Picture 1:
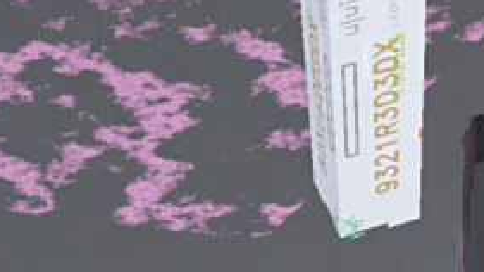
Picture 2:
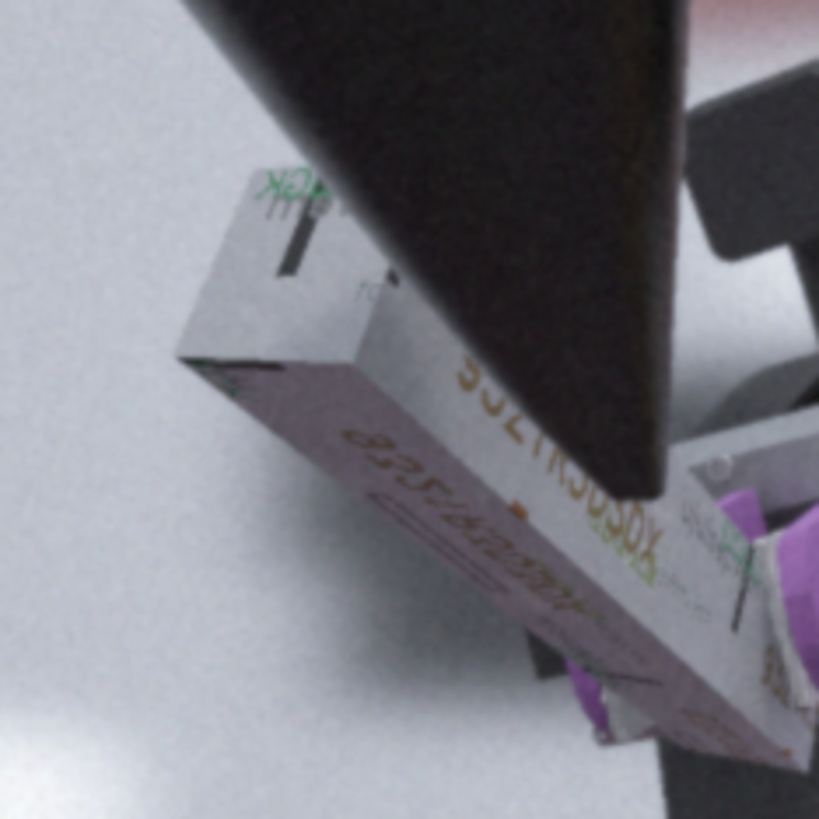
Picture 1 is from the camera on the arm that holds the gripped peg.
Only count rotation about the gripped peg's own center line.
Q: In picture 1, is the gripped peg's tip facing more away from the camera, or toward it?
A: Away
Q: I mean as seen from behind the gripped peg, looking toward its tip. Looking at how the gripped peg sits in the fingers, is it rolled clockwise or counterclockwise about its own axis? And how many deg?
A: Counterclockwise, 19.5°
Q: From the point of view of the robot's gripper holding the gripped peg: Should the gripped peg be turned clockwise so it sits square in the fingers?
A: Yes
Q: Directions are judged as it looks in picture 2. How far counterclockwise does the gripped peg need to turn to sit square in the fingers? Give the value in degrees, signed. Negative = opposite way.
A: 19.5
